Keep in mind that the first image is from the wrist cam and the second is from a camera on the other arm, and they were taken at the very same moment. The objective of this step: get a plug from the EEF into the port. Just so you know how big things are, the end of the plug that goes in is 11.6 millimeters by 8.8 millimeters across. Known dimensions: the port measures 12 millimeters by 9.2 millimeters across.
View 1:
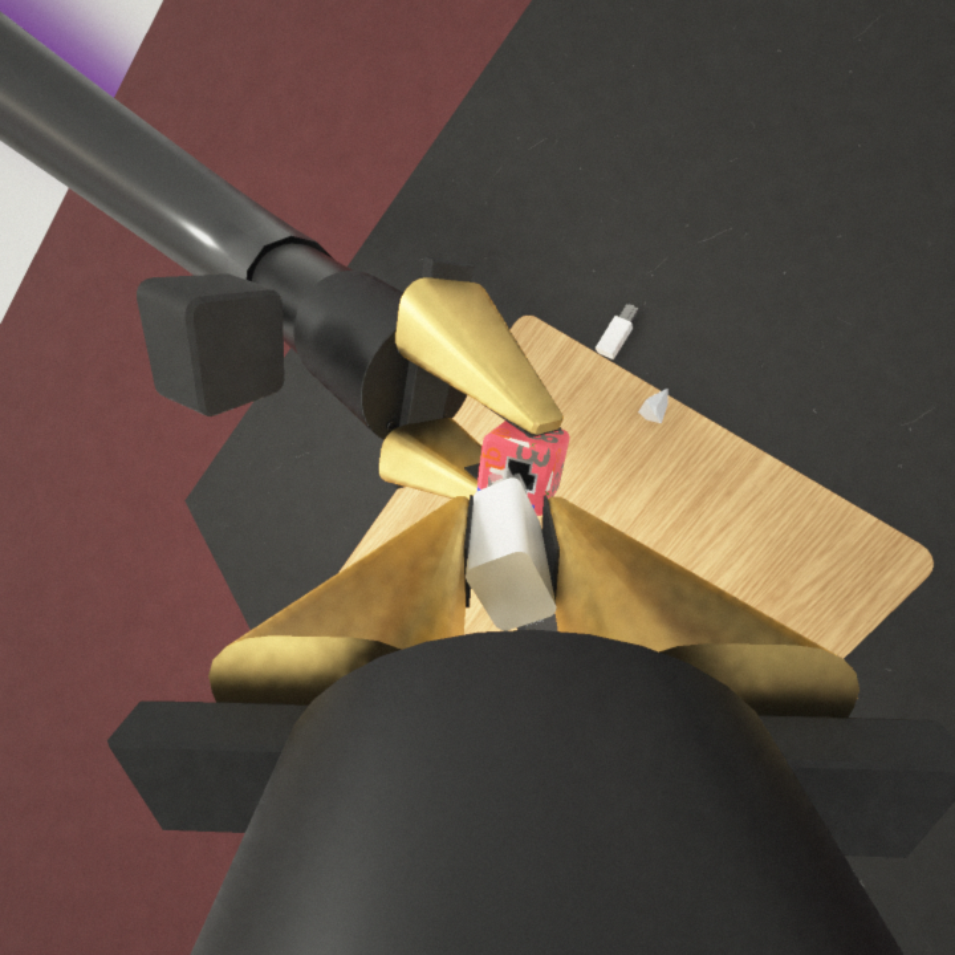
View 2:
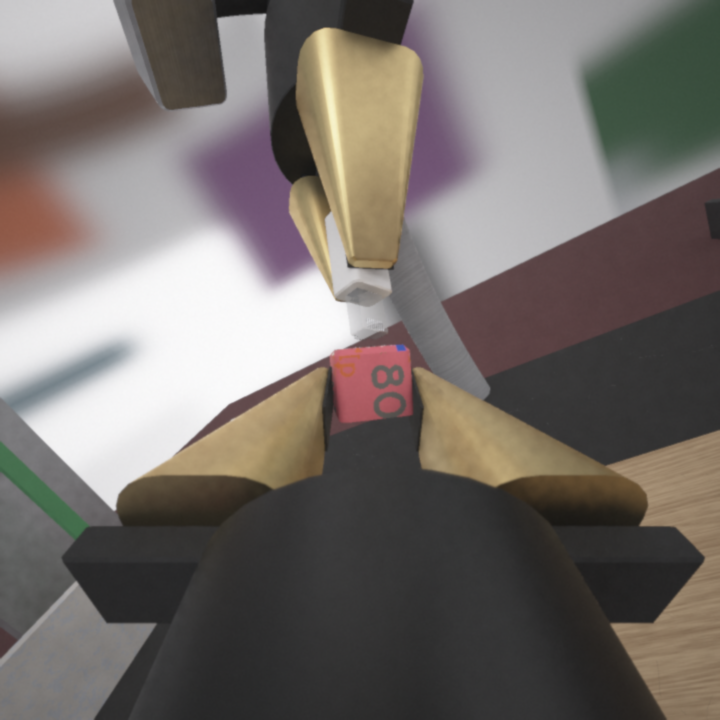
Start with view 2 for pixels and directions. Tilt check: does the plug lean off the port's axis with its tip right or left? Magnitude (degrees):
Right, 4°

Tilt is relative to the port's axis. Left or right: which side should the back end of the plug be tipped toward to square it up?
Right

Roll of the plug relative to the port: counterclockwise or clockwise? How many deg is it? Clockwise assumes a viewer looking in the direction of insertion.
Counterclockwise, 33°

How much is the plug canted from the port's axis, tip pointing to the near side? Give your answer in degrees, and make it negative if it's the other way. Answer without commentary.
20

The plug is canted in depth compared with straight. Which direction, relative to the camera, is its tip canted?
Toward the camera

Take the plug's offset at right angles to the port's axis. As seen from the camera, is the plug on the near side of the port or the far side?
near

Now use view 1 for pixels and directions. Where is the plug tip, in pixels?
(505, 486)

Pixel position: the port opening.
(516, 478)

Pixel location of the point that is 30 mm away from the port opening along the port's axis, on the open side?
(480, 522)

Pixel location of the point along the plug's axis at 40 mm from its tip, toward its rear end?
(510, 567)

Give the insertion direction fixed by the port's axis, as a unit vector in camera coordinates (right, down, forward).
[0.38, -0.37, 0.85]

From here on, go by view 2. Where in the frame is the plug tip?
(369, 334)

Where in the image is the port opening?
(365, 347)

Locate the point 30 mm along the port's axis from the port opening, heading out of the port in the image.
(359, 259)

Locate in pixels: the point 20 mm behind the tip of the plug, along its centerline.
(361, 283)

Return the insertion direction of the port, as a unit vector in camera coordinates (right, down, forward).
[0.08, 1.00, 0.05]

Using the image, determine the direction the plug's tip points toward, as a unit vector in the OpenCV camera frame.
[0.13, 0.95, -0.30]

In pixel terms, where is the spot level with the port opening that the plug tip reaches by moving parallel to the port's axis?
(370, 346)

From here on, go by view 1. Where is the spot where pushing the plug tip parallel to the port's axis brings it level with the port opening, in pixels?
(510, 481)
